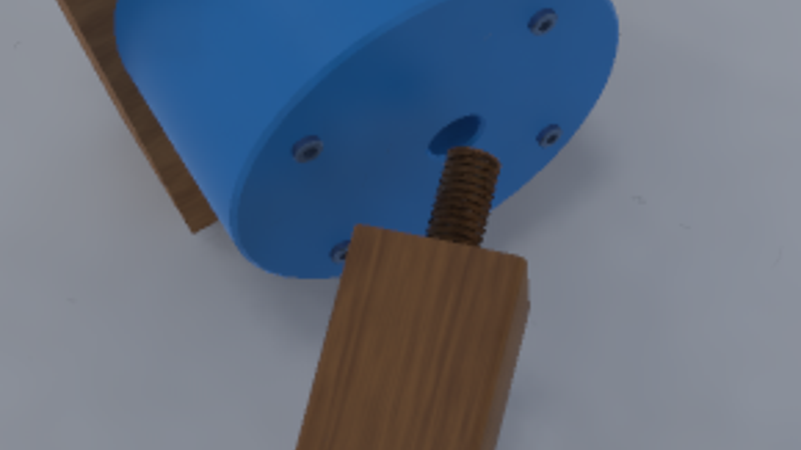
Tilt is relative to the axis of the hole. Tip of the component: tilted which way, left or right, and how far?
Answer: 44.6° to the right

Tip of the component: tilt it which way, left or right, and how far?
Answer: 44.6° to the left

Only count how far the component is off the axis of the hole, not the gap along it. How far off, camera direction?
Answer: 6.0 mm too close to the camera.
